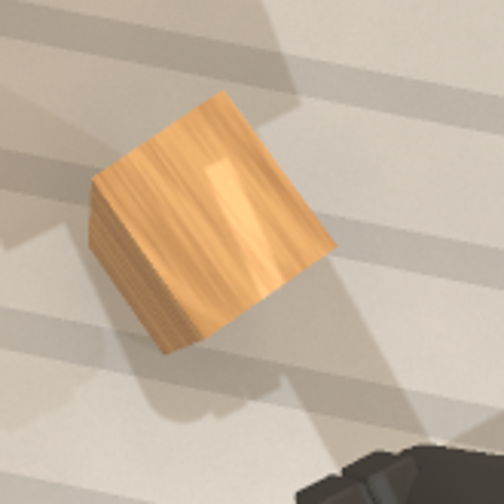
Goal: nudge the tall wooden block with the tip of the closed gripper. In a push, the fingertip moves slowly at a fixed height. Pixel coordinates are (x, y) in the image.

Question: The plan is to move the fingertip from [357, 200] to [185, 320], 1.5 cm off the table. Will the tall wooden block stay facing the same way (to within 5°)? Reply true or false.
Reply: false
